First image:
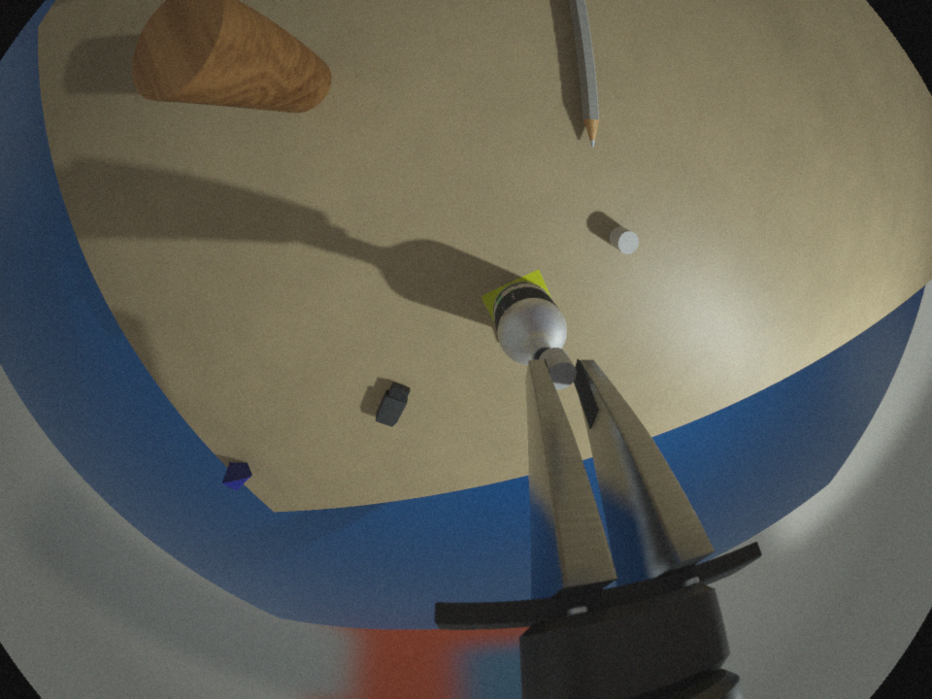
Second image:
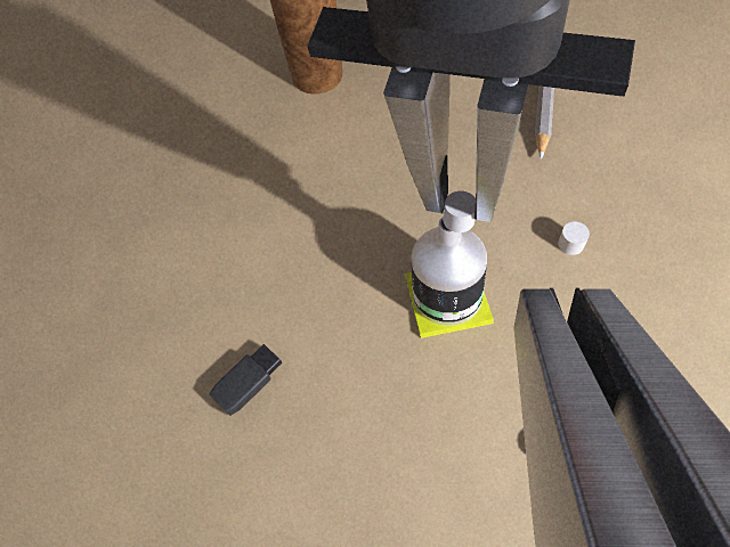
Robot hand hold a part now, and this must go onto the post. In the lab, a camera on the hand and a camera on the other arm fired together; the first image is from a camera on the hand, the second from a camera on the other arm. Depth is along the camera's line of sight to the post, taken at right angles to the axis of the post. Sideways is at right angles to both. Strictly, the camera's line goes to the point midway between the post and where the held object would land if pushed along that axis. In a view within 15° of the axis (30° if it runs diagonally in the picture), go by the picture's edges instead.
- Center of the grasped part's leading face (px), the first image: (553, 360)
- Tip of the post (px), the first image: (543, 357)
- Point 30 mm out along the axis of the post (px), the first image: (557, 390)
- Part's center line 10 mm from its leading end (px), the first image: (558, 372)
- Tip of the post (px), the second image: (450, 223)
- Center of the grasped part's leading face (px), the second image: (458, 220)
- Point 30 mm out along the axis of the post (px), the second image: (451, 181)
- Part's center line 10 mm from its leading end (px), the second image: (460, 208)
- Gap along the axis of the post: 3 mm
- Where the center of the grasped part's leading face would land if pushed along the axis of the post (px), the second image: (458, 224)
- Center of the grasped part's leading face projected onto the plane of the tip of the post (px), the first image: (551, 357)
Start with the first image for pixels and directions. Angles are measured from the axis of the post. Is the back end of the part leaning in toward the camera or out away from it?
away
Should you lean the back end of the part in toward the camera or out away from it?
toward
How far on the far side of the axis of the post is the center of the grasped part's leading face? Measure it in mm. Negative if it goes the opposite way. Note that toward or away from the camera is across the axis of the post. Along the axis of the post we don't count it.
2
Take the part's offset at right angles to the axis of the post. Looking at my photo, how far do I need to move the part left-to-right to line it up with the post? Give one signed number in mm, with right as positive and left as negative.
-4 mm
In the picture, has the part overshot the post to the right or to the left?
It has overshot to the right.
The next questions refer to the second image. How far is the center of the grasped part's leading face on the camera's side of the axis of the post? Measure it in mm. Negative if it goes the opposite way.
1
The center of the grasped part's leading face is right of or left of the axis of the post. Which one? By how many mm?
4 mm right
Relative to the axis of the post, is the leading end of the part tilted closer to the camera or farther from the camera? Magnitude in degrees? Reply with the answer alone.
4 degrees farther
